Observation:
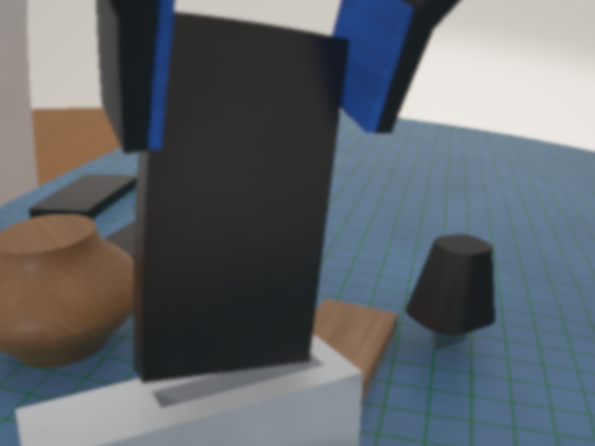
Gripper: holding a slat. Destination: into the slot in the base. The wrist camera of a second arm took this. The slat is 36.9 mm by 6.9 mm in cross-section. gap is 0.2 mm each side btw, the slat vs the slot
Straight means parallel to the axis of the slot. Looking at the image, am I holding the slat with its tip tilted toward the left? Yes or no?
Yes

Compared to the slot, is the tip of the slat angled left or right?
Left.

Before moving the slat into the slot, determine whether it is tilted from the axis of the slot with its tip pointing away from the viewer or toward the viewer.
Toward

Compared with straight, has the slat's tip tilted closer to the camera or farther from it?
Closer to the camera.

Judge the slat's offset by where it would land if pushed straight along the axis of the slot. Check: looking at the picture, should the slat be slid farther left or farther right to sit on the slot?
Farther right

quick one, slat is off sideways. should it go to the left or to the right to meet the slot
to the right

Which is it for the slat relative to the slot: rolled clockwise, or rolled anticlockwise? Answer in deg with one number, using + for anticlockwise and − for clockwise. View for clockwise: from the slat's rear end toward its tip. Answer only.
0
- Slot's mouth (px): (240, 377)
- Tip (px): (224, 365)
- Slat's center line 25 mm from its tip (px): (232, 246)
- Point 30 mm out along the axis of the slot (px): (233, 240)
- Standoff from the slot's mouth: 4.0 mm
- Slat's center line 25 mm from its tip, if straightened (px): (217, 249)
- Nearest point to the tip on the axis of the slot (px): (239, 361)
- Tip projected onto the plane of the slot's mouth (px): (225, 382)
